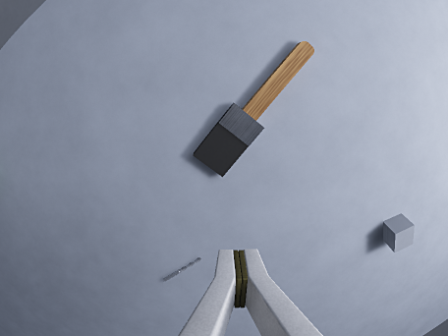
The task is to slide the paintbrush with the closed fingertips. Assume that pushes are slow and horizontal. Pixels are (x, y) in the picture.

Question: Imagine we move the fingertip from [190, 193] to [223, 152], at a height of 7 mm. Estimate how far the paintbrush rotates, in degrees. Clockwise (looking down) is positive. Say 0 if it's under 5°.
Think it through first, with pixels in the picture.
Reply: In the picture, it goes mostly up.
The center of mass is at [249, 114].
The push's line passes through the center of mass.
Pushing up, through the center of mass, slides it with almost no turn.
Answer: 0
